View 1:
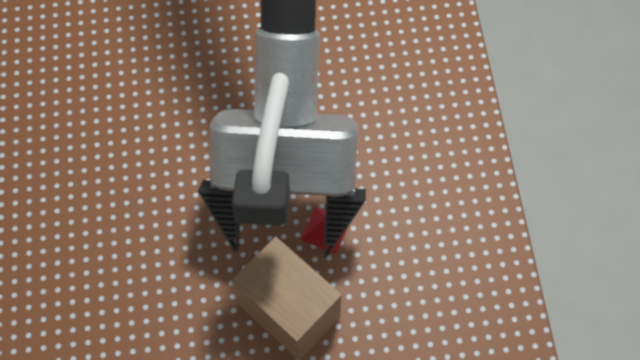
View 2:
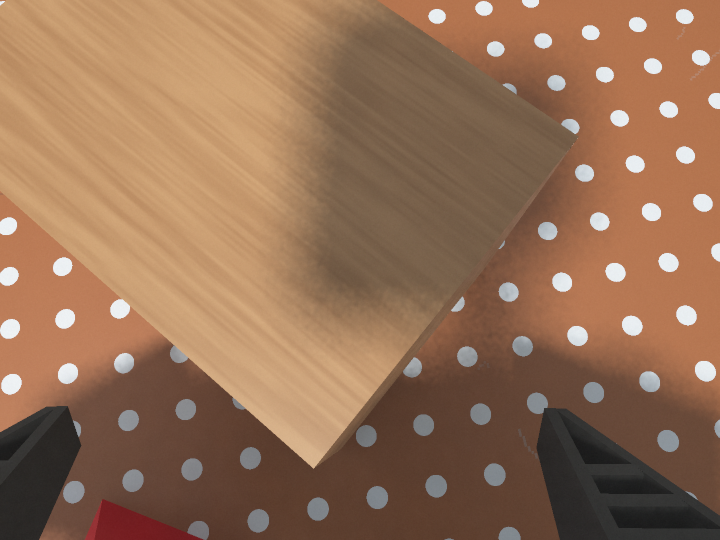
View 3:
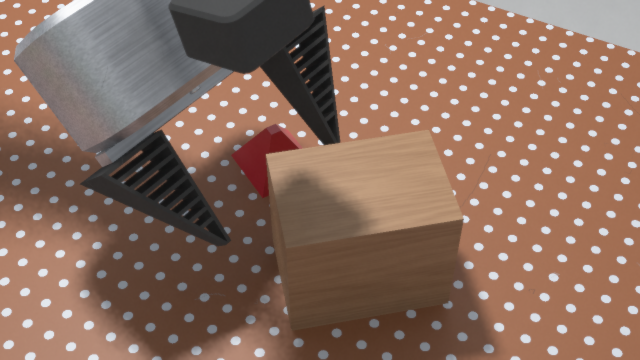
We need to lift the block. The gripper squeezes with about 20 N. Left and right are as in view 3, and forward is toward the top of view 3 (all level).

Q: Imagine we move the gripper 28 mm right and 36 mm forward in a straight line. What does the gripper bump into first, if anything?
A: The block
